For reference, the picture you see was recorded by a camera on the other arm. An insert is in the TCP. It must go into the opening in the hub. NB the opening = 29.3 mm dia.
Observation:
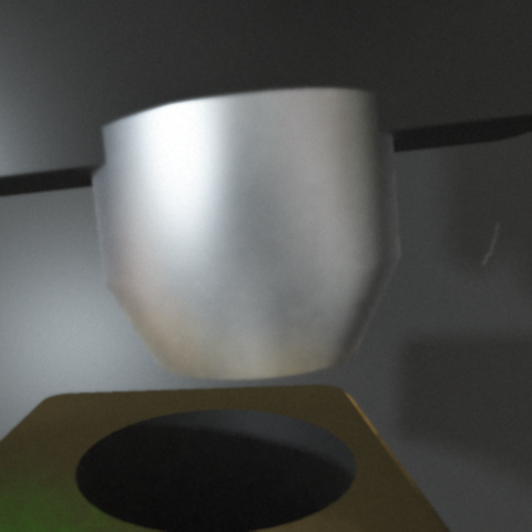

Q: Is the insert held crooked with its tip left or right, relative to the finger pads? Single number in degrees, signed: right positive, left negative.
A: -11
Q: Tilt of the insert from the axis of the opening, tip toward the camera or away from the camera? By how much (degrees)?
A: 0°
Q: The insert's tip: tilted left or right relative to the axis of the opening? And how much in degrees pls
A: right, 2°
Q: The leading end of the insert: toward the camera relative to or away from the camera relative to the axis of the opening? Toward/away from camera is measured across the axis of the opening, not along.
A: toward
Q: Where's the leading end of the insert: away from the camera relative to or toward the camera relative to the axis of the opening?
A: toward
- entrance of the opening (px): (212, 456)
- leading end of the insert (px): (253, 350)
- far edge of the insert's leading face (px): (248, 331)
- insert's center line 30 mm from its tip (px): (225, 45)
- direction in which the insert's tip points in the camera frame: [0.10, 0.99, 0.08]
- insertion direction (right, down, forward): [0.07, 0.99, 0.08]
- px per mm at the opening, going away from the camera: 4.0
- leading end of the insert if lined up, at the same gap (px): (206, 347)
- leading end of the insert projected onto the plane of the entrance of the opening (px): (259, 465)
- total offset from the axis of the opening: 5.4 mm
